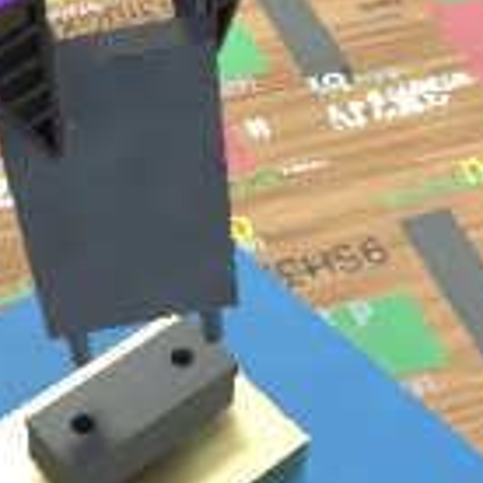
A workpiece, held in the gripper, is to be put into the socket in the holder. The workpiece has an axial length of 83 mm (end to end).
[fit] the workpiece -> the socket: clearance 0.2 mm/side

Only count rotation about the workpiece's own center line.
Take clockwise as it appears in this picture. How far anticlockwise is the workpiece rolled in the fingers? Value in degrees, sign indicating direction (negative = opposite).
-31

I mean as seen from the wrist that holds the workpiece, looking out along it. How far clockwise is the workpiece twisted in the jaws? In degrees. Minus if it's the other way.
+31

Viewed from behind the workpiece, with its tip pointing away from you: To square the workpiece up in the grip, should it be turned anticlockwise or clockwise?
Anticlockwise

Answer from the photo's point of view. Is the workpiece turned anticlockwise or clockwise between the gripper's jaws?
Clockwise
